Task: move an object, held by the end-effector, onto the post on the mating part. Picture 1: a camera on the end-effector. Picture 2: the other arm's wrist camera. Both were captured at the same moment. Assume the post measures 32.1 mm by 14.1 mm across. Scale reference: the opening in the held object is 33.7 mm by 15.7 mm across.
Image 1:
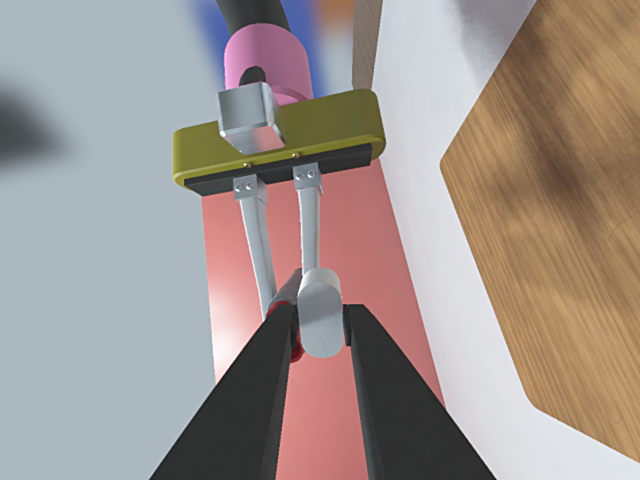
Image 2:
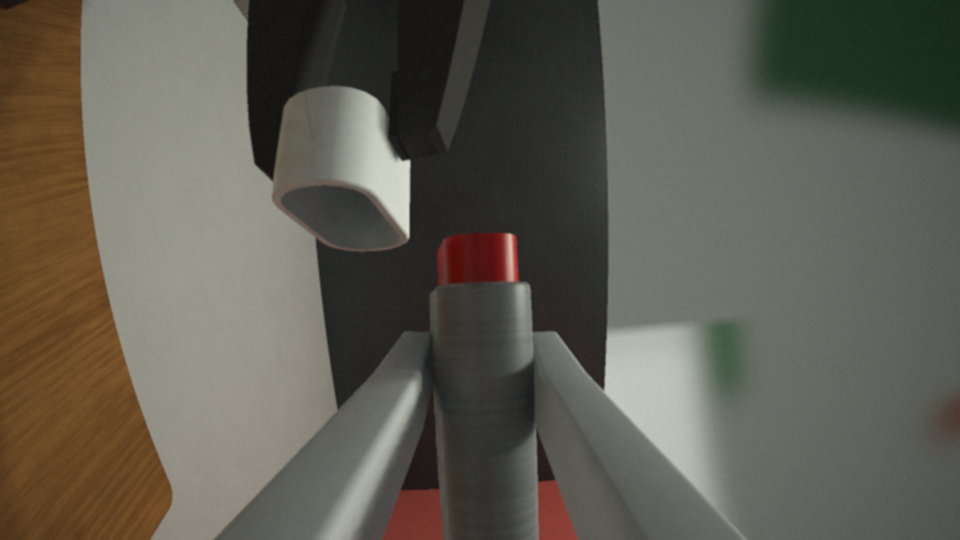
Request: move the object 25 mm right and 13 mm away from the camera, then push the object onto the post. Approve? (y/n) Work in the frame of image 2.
No. Tilt the object's tail end 9 degrees toward the camera, pivoting on its leading end. Roll it 15 degrees counterclockwise, as seen from its tail end. Then make that move, and slide it straight on.

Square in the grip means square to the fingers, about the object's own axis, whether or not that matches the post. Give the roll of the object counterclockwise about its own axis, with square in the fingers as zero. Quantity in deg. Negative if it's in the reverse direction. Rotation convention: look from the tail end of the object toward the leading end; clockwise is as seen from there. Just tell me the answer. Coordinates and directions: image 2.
3

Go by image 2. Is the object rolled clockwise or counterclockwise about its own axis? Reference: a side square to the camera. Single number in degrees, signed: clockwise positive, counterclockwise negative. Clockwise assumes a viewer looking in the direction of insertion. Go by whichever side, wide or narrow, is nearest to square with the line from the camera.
22
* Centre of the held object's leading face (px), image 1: (322, 301)
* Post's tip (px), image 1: (284, 335)
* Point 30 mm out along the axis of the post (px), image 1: (268, 370)
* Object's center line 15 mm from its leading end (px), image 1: (321, 318)
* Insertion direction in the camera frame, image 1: [0.06, -0.08, 0.99]
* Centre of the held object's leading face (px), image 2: (346, 222)
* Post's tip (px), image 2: (473, 245)
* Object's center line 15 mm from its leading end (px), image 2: (350, 152)
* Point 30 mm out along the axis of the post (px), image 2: (467, 115)
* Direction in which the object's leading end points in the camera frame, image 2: [0.04, 0.97, -0.26]
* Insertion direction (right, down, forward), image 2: [0.04, 0.99, -0.09]
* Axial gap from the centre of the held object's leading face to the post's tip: 3 mm
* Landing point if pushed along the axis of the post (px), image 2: (346, 239)
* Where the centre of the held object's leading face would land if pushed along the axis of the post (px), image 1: (322, 299)
